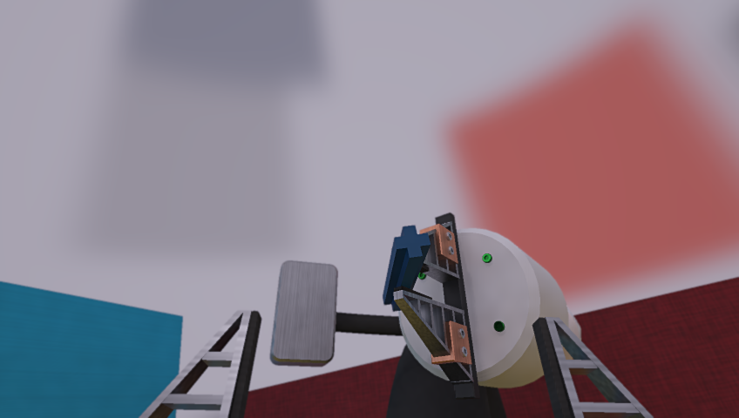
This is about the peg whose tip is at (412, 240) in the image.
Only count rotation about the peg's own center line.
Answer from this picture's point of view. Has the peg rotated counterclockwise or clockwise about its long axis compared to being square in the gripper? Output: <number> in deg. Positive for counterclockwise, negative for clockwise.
7.4
